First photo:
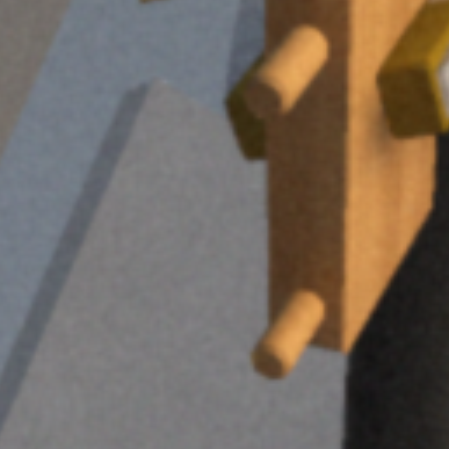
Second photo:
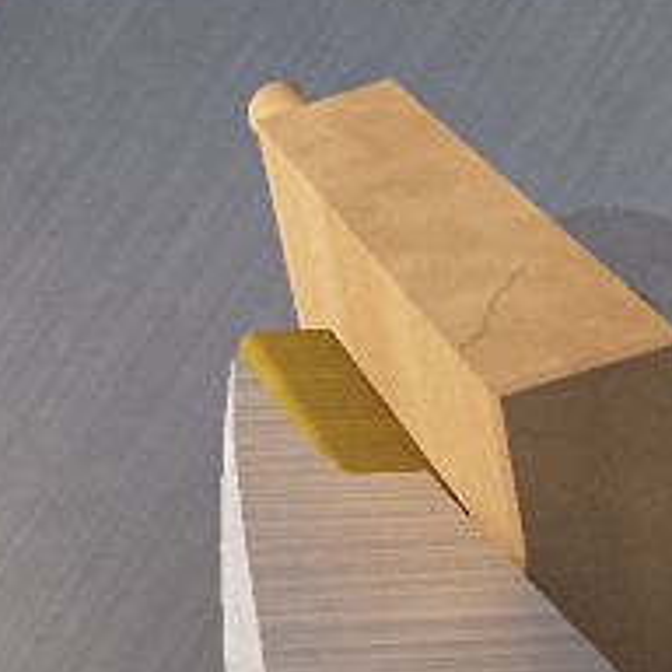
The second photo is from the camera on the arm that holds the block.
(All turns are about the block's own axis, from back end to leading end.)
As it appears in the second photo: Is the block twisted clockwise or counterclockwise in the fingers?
Counterclockwise
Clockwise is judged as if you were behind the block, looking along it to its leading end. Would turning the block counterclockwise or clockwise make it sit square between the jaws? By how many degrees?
17 deg clockwise
